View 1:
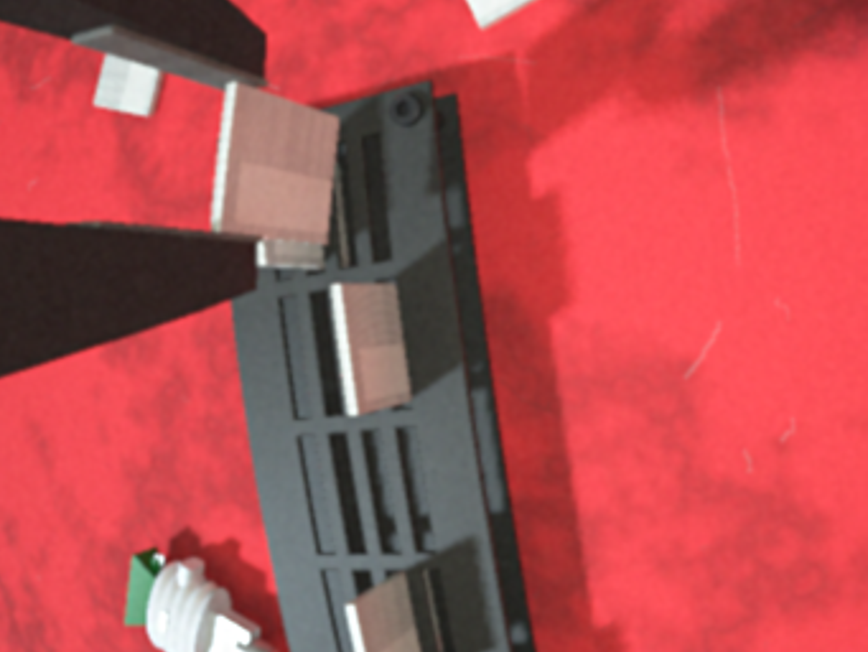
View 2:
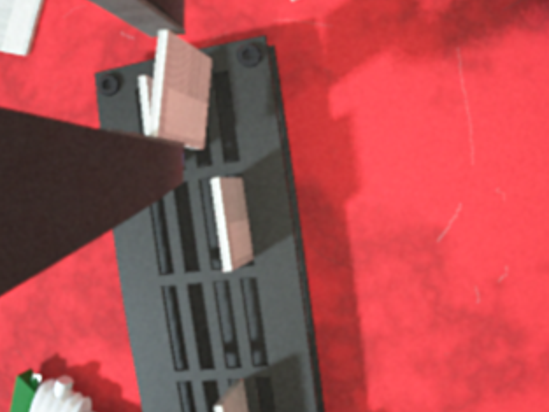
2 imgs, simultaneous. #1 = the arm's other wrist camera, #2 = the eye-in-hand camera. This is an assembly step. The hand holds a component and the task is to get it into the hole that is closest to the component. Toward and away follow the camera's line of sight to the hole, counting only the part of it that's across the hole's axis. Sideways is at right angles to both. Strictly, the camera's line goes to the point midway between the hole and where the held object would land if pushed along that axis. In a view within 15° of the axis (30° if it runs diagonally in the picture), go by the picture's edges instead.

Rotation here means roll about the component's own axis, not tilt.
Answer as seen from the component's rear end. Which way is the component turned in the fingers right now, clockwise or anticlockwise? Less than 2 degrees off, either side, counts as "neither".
clockwise
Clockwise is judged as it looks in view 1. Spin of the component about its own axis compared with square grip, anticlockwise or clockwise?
clockwise
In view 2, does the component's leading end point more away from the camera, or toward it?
away
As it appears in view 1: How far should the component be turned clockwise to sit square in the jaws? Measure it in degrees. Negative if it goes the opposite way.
-5
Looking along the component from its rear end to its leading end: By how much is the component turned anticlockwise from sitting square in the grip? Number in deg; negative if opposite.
-5
